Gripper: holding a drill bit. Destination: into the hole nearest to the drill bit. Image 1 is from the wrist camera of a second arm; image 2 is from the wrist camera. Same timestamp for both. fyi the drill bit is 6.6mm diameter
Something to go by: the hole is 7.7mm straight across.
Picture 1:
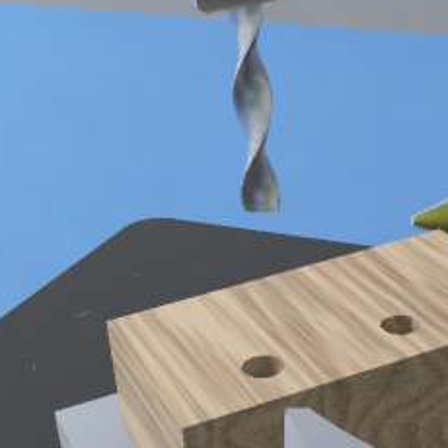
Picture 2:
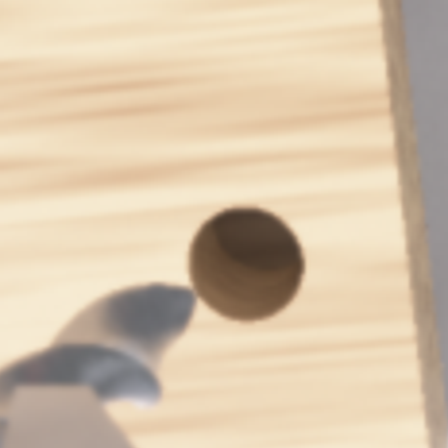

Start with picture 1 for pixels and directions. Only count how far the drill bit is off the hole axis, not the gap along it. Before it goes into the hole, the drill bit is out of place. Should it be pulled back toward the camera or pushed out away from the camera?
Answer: Pulled back
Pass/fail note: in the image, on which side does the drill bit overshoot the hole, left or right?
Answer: Right
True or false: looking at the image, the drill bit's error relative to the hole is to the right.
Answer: True
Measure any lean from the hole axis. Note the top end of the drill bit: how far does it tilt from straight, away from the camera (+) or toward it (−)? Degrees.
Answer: 7°
